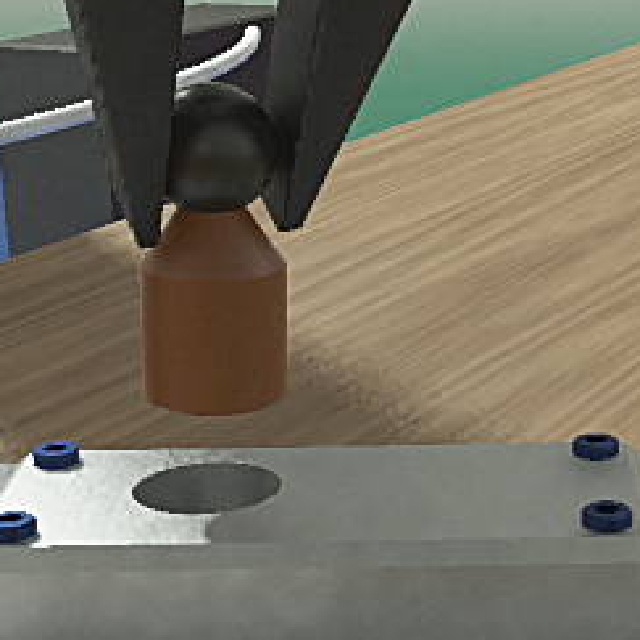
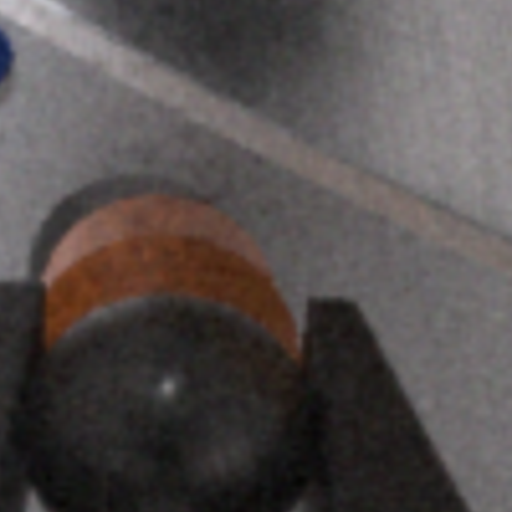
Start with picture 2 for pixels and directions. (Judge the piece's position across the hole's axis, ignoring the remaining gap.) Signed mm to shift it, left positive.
2 mm
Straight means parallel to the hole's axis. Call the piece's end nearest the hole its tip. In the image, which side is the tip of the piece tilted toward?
Left
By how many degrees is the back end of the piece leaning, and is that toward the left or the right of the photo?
3°, toward the right.
